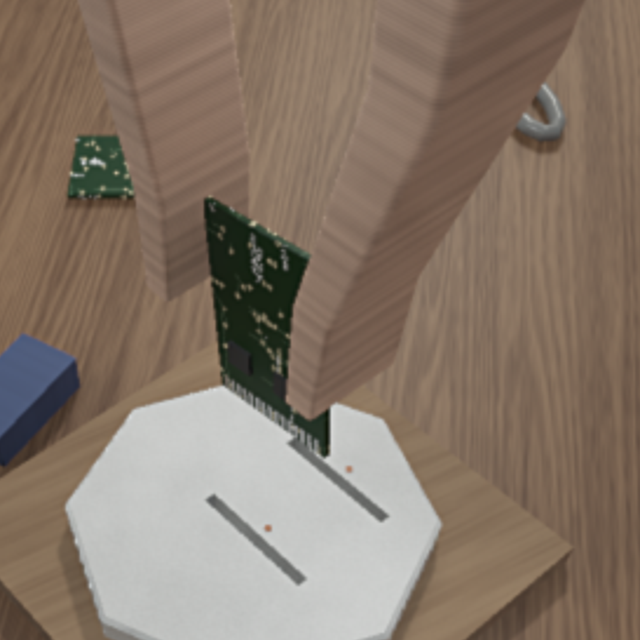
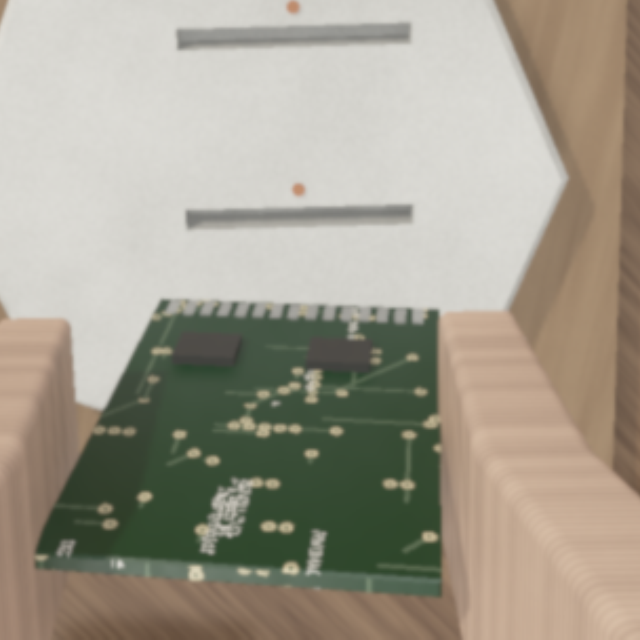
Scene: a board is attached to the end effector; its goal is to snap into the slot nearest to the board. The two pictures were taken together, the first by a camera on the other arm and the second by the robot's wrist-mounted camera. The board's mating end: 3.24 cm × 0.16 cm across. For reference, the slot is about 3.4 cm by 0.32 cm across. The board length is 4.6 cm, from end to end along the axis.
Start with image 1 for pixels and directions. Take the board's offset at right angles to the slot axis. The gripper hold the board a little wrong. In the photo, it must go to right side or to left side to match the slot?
Left side

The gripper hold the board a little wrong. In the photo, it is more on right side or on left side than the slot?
Right side

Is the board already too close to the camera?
No

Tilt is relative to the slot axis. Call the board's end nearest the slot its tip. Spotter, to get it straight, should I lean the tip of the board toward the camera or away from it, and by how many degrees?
Away from the camera, 5°

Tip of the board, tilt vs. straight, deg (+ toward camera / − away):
5°

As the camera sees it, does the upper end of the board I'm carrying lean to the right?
No
